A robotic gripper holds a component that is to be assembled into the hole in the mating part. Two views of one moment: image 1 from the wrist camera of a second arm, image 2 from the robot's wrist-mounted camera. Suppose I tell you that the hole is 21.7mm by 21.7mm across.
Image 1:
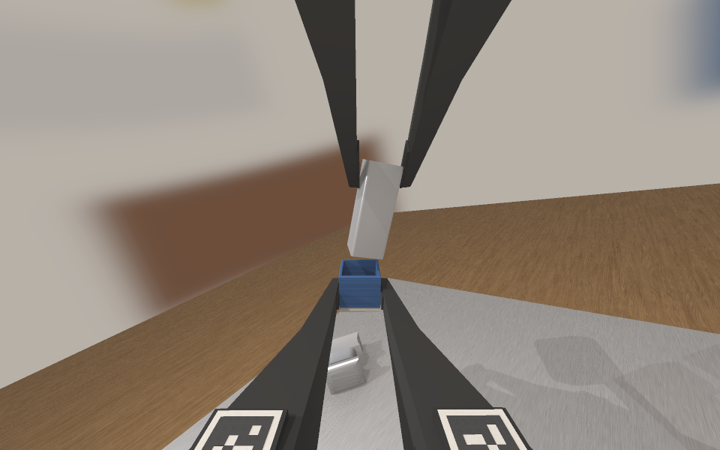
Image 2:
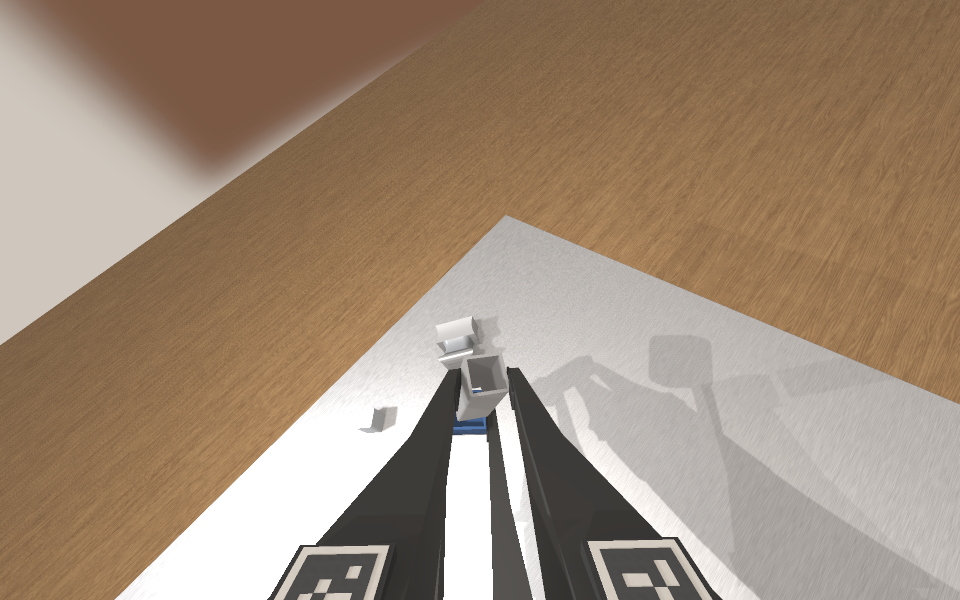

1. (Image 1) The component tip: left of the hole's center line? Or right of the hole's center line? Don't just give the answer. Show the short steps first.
Tip at (364, 251), hole at (359, 267)
Gap along the axis ≈ 10.3 mm
Pushed straight in, it lands at (364, 266)
Its miss has a component of 4.6 px right
Scale that way ≈ 1.56 px/mm
Offset = 4.6 / 1.56 = 2.9 mm
Answer: right
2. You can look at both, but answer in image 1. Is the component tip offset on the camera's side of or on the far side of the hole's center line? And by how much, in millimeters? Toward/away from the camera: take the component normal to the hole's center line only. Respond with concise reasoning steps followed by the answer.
Image 1: tip at (364, 251), hole at (359, 267)
Image 2: tip at (470, 402), hole at (466, 409)
Let g be the gap along the axis, d the offset away from image 1's camera, and s the offset to the right in image 1
s ≈ 2.9 mm
In image 1 it looks 10.0 mm out along the axis: 0.9 g + 0.44 d = 10.0
In image 2 it looks 3.2 mm out along the axis: 0.23 g + 0.94 d - 0.24 s = 3.2
Solving: g = 10.3 mm, d = 1.6 mm
Answer: far side, 1.6 mm
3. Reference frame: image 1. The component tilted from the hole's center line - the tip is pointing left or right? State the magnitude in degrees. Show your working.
Tip at (364, 251)
50 mm back along its center line: (380, 171)
If it were straight, that would be at (364, 170)
The difference has a component of 16.1 px right
At about 1.74 px/mm, that's 16.1 / 1.74 = 9.3 mm
Its back end leans asin(9.3 / 50) = 11° that way, so its tip points left
Answer: left, 11°
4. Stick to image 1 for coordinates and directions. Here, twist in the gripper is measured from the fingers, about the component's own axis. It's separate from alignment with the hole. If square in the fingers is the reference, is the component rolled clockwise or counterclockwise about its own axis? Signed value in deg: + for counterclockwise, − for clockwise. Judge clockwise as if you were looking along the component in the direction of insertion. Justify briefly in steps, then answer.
Across its tip, its midline runs from (348, 249) to (379, 252)
Square in the fingers, that would run from (348, 248) to (379, 254)
So it's rolled about 10° counterclockwise
Answer: 10
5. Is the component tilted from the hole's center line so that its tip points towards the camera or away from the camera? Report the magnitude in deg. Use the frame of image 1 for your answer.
0°
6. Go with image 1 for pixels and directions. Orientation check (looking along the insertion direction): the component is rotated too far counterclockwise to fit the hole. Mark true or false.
True
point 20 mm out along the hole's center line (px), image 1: (359, 237)
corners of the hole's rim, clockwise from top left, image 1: (343, 260), (375, 260), (378, 275), (341, 275)
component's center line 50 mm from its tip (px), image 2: (484, 376)
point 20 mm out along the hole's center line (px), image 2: (465, 401)
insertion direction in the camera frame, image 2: [0.02, 0.52, 0.85]
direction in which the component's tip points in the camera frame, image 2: [-0.17, 0.52, 0.84]
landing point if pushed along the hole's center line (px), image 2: (471, 406)
